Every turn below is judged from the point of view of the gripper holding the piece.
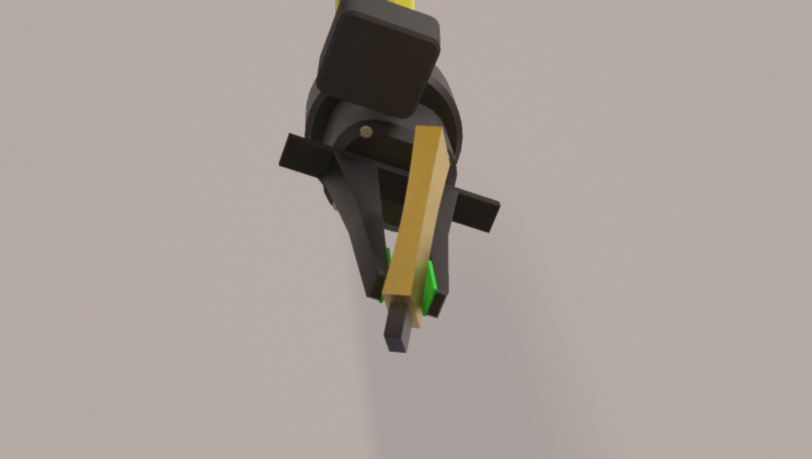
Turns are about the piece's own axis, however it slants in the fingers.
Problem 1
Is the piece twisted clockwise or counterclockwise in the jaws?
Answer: Clockwise
